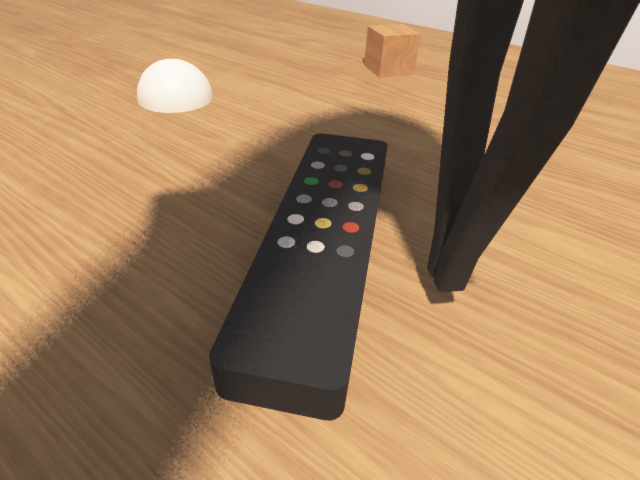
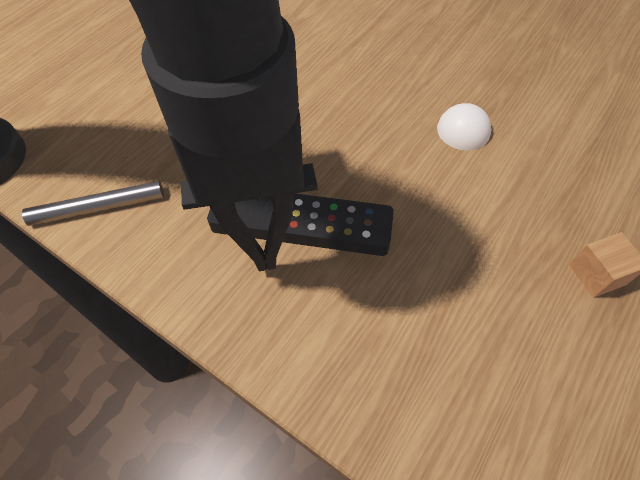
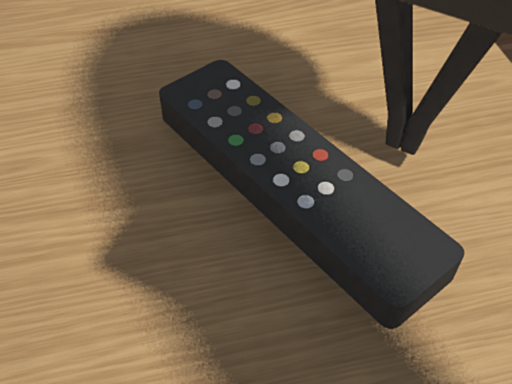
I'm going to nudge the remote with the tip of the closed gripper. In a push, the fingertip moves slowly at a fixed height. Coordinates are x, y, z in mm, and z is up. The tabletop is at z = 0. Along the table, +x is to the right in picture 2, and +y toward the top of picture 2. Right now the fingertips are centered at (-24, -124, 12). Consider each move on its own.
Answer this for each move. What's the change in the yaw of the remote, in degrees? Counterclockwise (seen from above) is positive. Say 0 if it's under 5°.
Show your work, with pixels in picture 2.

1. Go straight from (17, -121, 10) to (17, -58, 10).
Center of mass: (301, 219)
Path: (314, 261) to (314, 201)
Looking along the push, its line passes 12 mm right of the center of mass.
Pushing on the right turns it counterclockwise.
Answer: 29

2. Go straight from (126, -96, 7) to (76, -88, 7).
Center of mass: (301, 219)
Path: (437, 238) to (380, 231)
The line of the push goes through the center of mass.
That leaves almost no lever to turn it.
Answer: 0

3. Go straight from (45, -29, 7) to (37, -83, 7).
Center of mass: (301, 219)
Path: (344, 179) to (337, 227)
Looking along the push, its line passes 34 mm left of the center of mass.
Pushing on the left turns it clockwise.
Answer: -19
